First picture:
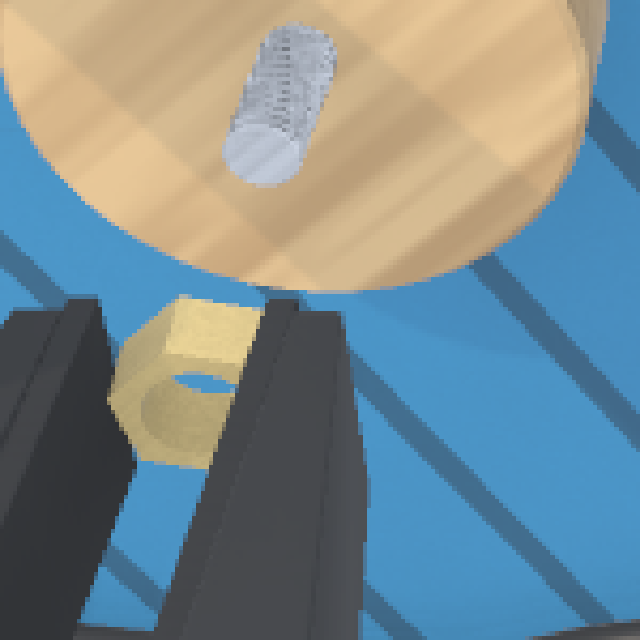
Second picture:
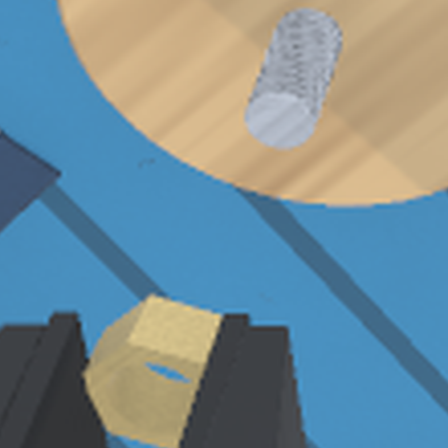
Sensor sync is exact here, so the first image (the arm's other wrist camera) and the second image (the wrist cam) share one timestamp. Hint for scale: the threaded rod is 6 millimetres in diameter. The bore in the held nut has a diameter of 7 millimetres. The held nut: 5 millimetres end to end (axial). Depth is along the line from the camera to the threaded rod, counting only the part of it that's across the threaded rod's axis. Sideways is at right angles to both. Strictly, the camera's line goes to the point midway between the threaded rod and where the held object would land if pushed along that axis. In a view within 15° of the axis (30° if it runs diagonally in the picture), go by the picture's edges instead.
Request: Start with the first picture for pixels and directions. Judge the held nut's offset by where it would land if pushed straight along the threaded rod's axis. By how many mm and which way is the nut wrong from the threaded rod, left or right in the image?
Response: 1.4 mm right
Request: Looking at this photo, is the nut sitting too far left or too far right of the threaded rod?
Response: It's sitting too far right.
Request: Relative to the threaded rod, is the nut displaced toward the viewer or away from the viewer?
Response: Toward the viewer
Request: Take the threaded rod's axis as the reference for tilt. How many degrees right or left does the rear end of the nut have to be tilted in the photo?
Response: 4° left.
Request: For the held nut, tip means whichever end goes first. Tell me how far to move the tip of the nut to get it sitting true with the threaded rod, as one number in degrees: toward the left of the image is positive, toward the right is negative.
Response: -4°
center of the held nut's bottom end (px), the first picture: (212, 354)
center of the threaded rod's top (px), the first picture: (261, 157)
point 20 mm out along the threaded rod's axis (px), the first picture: (186, 359)
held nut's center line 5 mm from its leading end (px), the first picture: (197, 412)
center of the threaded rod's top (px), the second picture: (279, 122)
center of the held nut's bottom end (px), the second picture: (179, 347)
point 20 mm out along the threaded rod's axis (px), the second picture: (220, 293)
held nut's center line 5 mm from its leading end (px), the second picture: (155, 397)
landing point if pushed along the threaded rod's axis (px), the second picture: (249, 151)
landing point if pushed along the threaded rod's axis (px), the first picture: (294, 125)
